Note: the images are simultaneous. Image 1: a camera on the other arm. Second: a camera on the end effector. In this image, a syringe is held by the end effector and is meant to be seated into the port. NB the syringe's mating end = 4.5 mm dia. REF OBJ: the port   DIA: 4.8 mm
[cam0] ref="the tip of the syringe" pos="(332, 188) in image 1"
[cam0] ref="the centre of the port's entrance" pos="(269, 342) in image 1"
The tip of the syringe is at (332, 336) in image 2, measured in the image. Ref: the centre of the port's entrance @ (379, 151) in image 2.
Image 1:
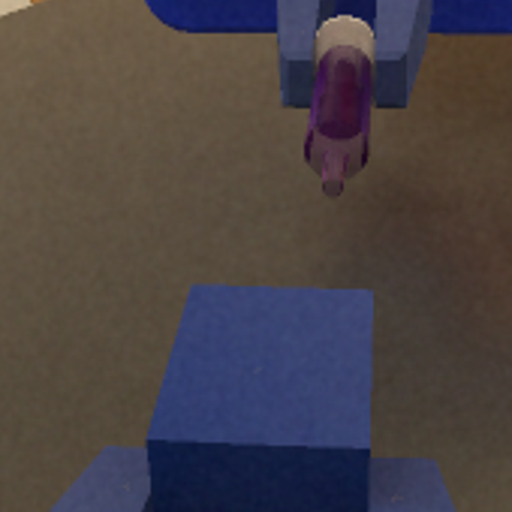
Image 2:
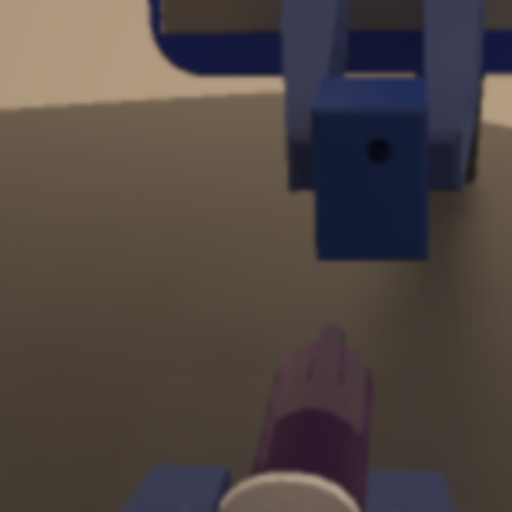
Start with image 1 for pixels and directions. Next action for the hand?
Shift the syringe 5.9 mm to the left and 9.2 mm nearer to the camera. Then slide it straight in.
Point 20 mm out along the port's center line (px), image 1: (282, 263)
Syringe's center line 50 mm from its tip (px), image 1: (342, 90)
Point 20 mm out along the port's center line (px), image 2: (375, 179)
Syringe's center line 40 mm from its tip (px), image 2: (309, 474)
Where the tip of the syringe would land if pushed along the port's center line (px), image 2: (353, 203)
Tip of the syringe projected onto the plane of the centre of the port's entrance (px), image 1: (309, 411)
